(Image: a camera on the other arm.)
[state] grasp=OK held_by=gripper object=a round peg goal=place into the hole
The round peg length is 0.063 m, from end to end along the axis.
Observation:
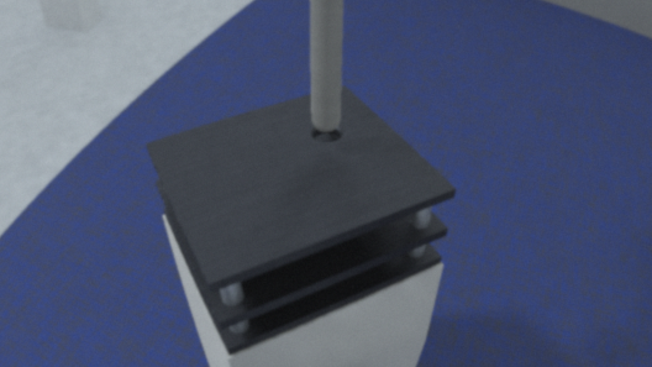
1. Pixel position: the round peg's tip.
[326, 129]
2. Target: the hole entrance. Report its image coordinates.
[326, 132]
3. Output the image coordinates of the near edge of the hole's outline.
[326, 140]
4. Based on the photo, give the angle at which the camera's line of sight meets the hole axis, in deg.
55 degrees
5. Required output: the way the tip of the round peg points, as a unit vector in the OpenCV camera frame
[-0.04, 0.70, 0.71]
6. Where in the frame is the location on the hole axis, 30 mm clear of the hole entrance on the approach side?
[327, 34]
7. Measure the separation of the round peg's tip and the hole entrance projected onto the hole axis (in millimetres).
6.2 mm
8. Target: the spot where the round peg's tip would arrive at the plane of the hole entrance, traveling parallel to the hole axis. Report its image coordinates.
[326, 148]
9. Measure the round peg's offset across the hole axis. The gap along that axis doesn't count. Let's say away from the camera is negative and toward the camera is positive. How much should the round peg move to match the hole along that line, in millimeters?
-7.3 mm
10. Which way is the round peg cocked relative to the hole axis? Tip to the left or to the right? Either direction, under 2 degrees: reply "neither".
neither
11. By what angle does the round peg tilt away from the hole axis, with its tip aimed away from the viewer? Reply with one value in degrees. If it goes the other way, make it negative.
0
